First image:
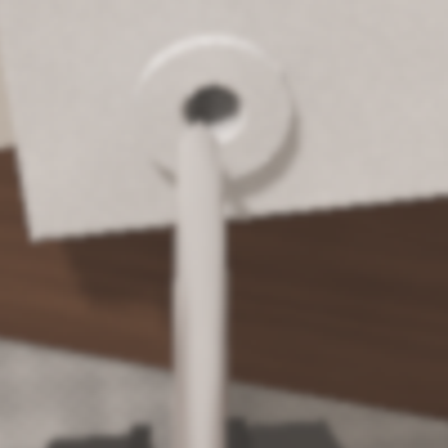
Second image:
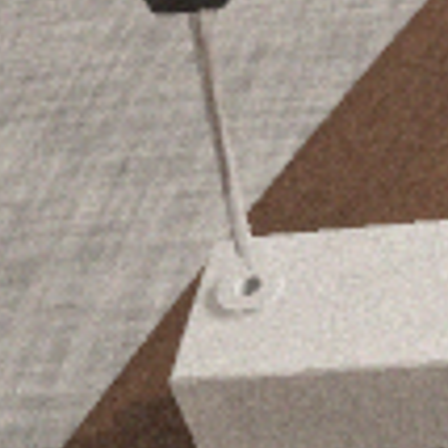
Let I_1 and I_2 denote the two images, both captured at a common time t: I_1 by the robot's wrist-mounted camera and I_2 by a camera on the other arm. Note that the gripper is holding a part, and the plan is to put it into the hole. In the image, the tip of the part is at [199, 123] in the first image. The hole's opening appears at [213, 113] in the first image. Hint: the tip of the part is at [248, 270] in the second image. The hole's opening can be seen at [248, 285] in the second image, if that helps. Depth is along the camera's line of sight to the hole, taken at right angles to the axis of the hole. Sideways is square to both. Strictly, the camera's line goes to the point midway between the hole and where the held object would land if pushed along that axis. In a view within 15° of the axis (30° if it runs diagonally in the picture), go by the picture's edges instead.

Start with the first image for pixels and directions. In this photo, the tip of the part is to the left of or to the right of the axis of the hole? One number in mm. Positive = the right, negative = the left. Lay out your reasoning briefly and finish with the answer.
Tip at [199, 123], hole at [213, 113]
Gap along the axis ≈ 2.8 mm
Pushed straight in, it lands at [198, 108]
Its miss has a component of 13.9 px to the left
Scale that way ≈ 11.35 px/mm
Offset = 13.9 / 11.35 = 1.2 mm
Answer: -1.2
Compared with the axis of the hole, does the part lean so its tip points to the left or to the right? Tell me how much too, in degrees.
right, 2 deg
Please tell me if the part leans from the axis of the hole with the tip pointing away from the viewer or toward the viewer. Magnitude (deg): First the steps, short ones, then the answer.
Tip at [199, 123]
30 mm back along its center line: [200, 287]
If it were straight, that would be at [218, 318]
The difference has a component of 31.2 px toward the viewer
At about 11.38 px/mm, that's 31.2 / 11.38 = 2.7 mm
Its back end leans asin(2.7 / 30) = 5° that way, so its tip points away from the viewer
Answer: away, 5 deg
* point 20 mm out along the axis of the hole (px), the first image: [225, 232]
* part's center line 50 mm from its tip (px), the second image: [203, 49]
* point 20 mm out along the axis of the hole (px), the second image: [220, 206]
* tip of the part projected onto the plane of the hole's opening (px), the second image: [252, 281]
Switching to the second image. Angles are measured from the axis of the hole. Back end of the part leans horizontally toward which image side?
Right
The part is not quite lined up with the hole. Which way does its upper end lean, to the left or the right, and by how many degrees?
To the right, 6°
